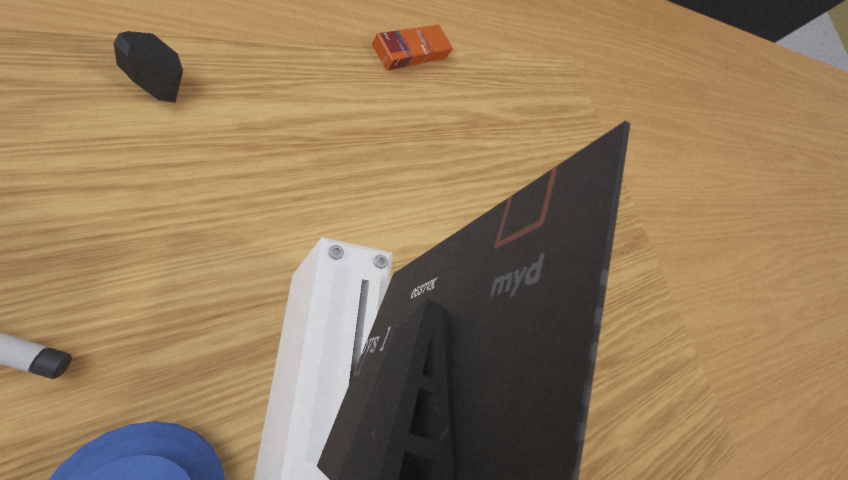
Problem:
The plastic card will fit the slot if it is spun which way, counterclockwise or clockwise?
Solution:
counterclockwise
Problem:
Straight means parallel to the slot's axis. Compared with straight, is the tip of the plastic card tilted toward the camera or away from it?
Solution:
The tip is tilted 2.6° away from the camera.
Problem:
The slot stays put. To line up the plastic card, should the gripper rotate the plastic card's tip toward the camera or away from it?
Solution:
Rotate the tip 2.6° toward the camera.
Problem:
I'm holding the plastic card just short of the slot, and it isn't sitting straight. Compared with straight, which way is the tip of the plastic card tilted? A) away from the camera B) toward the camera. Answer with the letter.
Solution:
A
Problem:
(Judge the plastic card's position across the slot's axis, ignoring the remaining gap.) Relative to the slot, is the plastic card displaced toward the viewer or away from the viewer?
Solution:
Toward the viewer
